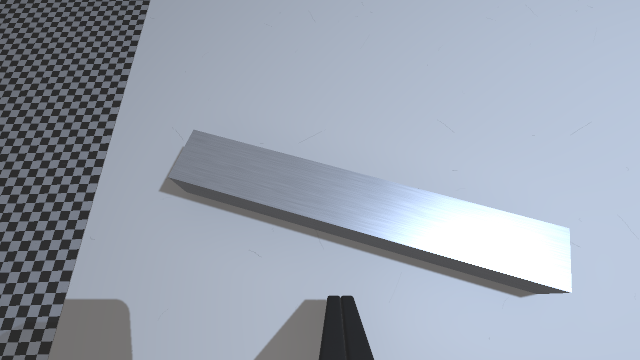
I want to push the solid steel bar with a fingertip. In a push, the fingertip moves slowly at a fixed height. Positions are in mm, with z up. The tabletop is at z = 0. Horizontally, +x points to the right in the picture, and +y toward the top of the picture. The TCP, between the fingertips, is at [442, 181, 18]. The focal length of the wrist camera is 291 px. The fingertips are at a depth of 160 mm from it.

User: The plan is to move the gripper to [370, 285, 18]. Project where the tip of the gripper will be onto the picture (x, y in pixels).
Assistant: [231, 141]

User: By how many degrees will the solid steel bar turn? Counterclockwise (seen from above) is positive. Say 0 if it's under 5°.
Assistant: -16
